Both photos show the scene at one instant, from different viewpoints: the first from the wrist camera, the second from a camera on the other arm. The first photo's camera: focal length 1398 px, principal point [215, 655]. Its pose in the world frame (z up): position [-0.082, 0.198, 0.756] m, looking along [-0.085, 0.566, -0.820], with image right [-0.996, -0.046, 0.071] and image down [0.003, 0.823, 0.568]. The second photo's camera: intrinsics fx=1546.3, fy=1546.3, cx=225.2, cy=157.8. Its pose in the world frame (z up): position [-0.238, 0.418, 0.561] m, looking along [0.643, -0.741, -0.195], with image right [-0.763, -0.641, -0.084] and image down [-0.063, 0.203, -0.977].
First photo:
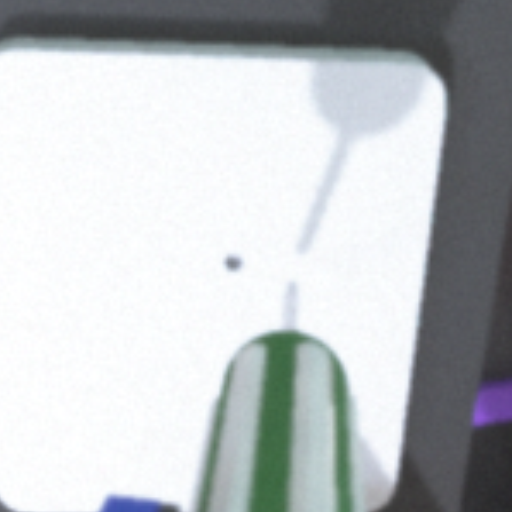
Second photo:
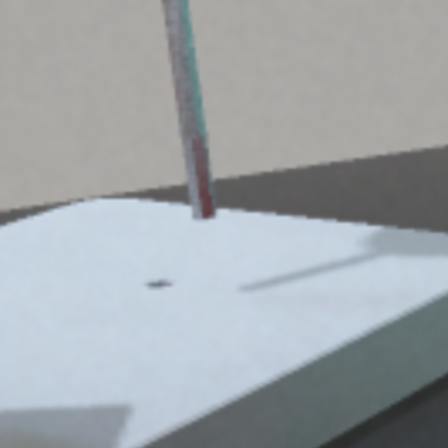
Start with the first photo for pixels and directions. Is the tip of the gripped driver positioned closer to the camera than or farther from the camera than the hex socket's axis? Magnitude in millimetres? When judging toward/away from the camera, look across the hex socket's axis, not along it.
4 mm farther
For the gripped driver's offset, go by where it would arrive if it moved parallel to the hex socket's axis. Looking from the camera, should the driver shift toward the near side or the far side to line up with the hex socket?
Near side
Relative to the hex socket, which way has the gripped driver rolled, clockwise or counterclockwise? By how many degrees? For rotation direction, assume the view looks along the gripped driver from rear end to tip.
Can't tell exactly from this view: somewhere between 31° clockwise and 17° counterclockwise. I'd look again from closer, or from another side.
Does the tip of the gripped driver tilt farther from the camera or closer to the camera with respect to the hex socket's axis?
farther
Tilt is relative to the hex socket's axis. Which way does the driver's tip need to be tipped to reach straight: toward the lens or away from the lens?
Toward the lens, by 7°.
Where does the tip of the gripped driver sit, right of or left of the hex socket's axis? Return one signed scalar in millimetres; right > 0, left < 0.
9
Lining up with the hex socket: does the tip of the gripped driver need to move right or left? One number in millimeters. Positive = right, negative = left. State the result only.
-9
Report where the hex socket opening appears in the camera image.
[234, 262]
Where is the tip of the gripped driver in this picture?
[292, 287]
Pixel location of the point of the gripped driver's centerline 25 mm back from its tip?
[289, 328]
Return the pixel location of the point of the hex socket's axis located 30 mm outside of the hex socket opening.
[249, 325]
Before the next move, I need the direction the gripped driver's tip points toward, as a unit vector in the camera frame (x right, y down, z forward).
[0.07, -0.49, 0.87]
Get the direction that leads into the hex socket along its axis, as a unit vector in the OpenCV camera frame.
[-0.07, -0.57, 0.82]
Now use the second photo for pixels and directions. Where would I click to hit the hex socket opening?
[159, 283]
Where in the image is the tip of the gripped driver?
[205, 219]
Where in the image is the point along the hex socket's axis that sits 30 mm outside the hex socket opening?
[137, 47]
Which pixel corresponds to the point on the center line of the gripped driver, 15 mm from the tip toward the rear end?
[188, 96]
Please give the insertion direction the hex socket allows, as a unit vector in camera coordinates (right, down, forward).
[0.08, 0.98, 0.20]
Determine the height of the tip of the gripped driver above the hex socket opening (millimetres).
9
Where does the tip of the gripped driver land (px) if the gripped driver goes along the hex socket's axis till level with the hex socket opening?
[212, 294]
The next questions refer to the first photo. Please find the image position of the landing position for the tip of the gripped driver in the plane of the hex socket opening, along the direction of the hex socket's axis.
[286, 269]
